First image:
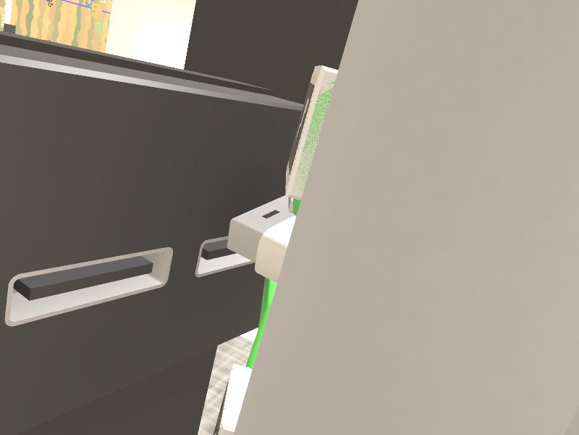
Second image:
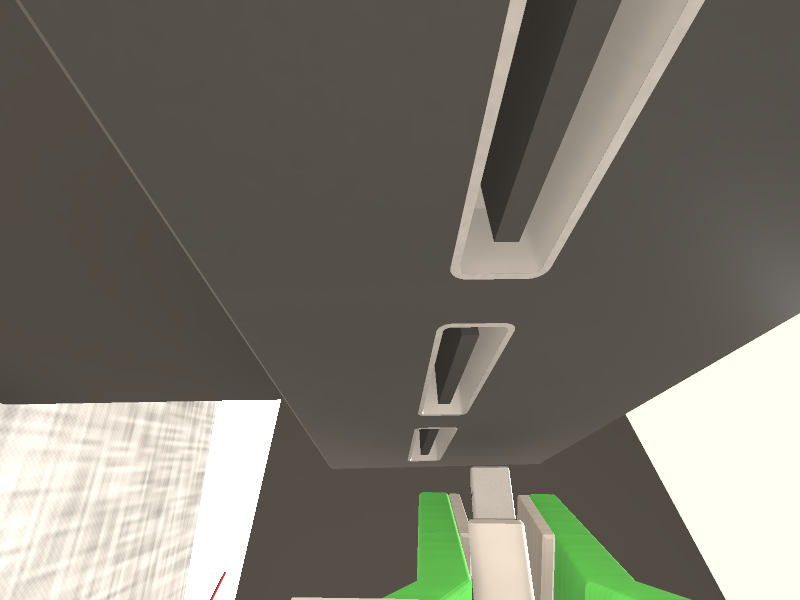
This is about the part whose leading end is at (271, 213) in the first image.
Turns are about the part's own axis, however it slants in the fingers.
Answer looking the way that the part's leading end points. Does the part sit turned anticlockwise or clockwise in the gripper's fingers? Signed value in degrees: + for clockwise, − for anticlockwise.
-10.8
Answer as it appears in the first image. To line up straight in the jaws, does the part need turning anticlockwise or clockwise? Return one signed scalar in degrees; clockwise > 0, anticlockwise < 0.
10.8
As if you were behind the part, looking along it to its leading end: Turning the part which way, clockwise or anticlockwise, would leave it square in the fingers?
Clockwise
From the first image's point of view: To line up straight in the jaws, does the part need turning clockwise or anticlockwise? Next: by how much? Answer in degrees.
10.8° clockwise
